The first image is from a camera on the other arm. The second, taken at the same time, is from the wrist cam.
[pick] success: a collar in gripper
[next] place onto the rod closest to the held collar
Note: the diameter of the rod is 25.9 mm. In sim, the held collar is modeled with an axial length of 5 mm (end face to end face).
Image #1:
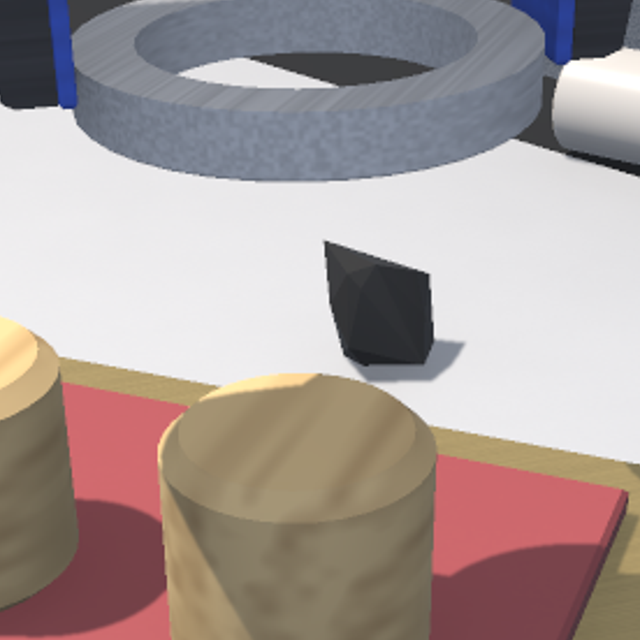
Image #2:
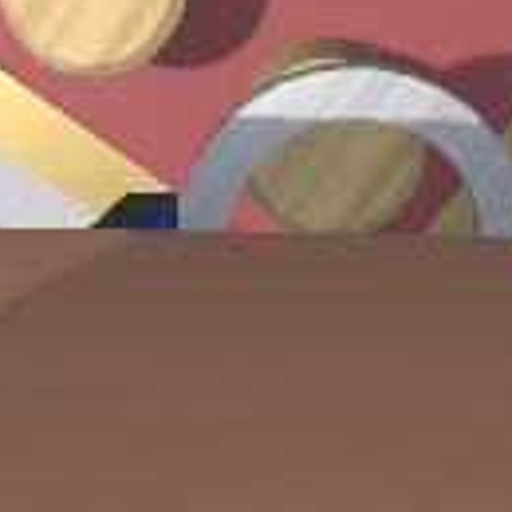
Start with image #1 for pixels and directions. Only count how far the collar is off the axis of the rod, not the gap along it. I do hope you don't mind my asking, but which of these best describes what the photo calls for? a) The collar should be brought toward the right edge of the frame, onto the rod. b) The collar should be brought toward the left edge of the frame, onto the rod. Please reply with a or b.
b
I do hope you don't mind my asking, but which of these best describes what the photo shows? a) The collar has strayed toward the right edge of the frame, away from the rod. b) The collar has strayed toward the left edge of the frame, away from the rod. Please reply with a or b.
a
